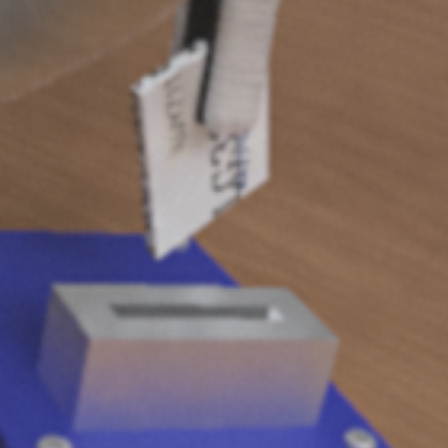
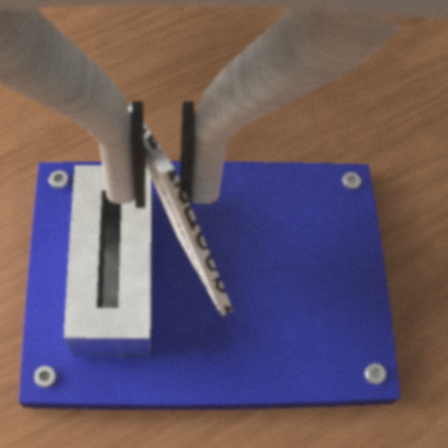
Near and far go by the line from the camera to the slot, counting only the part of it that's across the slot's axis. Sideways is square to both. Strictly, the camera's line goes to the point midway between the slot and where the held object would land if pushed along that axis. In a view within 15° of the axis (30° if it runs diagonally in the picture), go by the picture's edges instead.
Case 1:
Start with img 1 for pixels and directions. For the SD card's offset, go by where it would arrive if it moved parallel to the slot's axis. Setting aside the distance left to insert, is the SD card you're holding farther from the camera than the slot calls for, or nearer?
Farther

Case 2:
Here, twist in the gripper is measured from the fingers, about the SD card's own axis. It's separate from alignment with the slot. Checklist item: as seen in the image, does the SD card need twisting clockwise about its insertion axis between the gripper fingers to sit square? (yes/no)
Yes

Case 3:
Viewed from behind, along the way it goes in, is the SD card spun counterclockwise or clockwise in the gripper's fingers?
counterclockwise

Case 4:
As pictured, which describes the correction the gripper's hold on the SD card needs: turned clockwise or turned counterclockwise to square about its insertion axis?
It needs to be turned clockwise.

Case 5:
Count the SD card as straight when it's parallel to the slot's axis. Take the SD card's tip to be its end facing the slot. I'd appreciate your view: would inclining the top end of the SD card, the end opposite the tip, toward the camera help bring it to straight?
No

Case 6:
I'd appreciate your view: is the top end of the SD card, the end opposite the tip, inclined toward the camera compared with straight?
Yes

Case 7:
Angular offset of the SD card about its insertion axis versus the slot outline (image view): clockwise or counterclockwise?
counterclockwise

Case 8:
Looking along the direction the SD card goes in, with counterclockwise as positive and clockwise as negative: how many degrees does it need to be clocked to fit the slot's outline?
-22.0°

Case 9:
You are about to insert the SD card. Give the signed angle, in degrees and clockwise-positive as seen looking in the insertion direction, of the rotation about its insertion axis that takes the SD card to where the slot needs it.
+22.0°

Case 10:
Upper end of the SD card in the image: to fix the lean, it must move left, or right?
right
